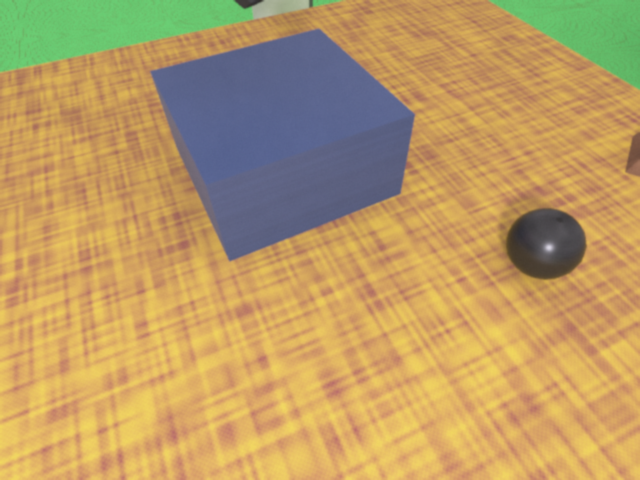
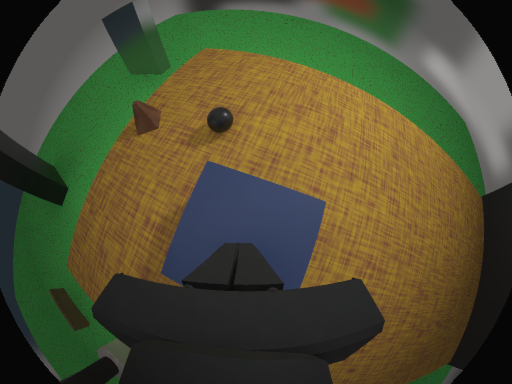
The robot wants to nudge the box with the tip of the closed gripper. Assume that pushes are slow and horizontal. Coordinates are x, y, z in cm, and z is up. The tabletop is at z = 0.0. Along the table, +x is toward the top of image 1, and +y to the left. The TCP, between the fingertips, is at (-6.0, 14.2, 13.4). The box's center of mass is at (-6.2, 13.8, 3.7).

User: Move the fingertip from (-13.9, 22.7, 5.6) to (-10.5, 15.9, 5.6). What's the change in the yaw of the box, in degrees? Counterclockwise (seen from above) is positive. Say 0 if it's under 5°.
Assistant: 8
